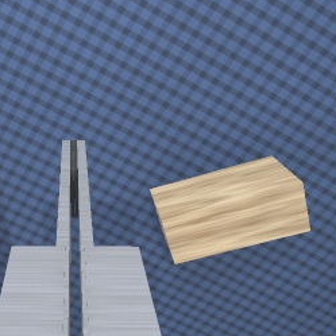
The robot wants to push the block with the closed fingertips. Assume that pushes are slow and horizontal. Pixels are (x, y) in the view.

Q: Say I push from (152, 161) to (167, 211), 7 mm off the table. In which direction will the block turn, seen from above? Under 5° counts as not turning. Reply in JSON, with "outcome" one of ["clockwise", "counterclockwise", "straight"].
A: {"outcome": "counterclockwise"}
